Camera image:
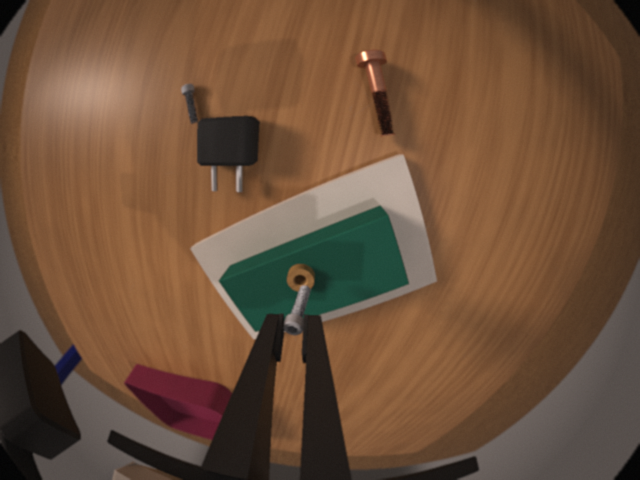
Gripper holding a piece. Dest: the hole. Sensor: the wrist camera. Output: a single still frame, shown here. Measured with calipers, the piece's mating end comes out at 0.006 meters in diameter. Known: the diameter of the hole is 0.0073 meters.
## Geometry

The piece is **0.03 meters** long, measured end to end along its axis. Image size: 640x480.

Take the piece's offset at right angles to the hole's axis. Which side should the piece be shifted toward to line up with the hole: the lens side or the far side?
the far side

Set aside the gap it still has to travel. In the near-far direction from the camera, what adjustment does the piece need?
Move it farther from the camera.

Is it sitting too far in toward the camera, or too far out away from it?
Too far in toward the camera

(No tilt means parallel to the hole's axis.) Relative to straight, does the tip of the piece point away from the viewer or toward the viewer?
toward

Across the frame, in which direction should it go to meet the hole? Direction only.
left

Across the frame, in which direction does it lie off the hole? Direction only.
right

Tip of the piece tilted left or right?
Right

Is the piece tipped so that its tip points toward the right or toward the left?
Its tip points toward the right.
